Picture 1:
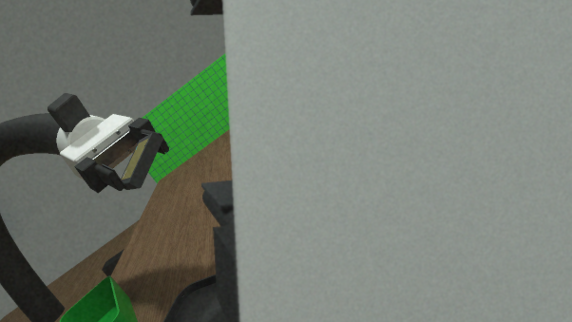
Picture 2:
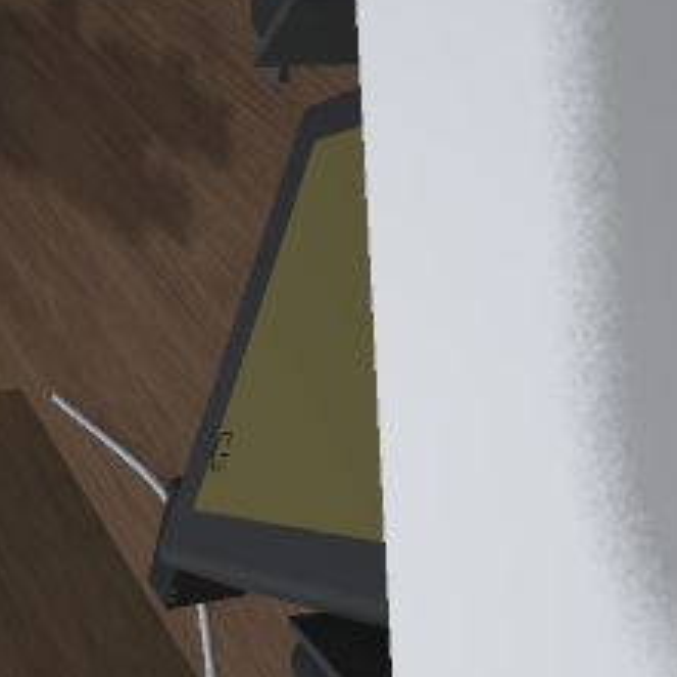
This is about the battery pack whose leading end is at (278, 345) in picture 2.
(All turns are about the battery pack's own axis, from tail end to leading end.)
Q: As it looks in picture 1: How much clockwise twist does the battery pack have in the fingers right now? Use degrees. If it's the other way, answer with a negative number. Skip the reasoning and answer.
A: -25
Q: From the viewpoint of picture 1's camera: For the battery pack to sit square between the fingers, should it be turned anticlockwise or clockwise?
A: clockwise
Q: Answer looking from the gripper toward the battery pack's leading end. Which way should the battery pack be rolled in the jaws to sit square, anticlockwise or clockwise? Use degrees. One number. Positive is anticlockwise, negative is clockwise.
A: 25
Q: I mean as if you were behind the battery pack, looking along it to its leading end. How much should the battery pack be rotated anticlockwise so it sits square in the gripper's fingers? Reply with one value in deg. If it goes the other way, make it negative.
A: 25
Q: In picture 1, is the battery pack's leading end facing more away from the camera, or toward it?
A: toward
